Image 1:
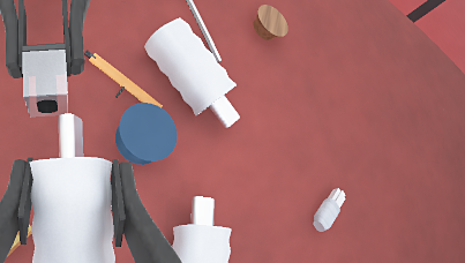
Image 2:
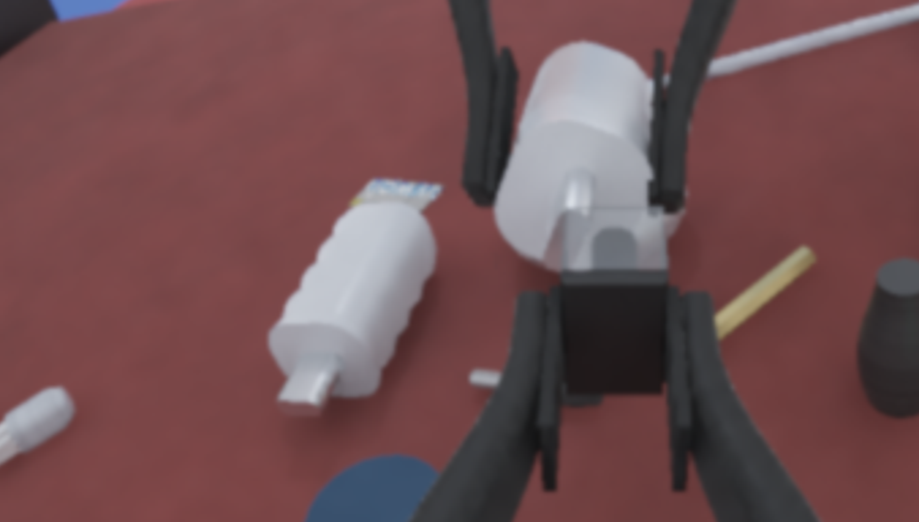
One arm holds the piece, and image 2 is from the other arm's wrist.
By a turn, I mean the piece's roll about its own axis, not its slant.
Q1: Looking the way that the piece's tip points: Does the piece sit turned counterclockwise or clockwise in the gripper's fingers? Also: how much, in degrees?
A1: 21° counterclockwise

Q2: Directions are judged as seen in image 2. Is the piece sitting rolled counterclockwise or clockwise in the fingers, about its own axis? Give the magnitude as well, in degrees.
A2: 21° clockwise
